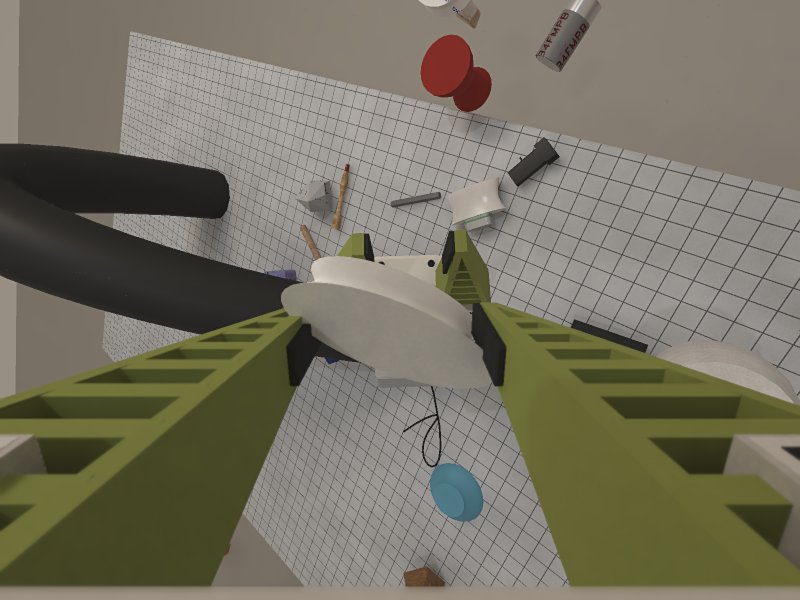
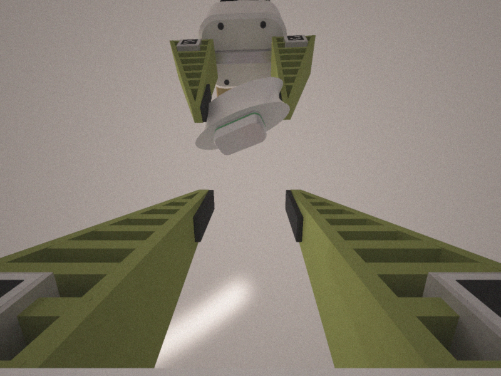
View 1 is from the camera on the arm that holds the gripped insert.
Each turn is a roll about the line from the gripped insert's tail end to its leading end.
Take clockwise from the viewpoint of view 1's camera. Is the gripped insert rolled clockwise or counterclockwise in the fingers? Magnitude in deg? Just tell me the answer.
clockwise, 23°
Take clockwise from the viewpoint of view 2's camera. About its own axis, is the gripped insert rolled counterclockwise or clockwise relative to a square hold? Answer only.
counterclockwise
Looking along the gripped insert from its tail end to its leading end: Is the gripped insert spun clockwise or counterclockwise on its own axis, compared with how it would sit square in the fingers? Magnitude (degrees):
clockwise, 23°
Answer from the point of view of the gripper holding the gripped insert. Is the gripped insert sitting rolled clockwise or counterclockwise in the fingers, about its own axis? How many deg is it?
clockwise, 23°
